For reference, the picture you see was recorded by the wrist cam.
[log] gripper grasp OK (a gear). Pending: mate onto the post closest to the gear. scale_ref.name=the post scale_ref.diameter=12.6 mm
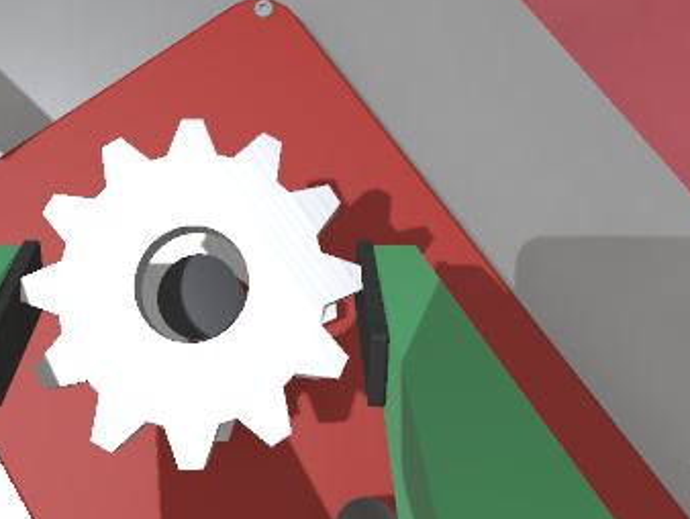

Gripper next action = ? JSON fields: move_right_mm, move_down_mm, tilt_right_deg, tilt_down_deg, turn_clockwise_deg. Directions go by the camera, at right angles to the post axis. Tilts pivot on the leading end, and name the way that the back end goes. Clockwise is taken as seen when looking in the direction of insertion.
{"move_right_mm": -0.3, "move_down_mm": 0.5, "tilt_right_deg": 0, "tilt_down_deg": 0, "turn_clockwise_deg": 0}
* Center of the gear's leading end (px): (196,288)
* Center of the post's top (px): (198,295)
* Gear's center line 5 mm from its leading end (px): (193,284)
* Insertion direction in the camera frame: [0.00, 0.33, 0.95]
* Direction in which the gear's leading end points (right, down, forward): [0.00, 0.33, 0.95]
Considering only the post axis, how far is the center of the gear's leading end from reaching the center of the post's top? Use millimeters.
Unclear from nearly end-on: roughly 2 to 16 mm. A look from the side would settle it.
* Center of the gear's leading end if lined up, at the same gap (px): (194,291)
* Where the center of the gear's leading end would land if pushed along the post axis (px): (200,292)
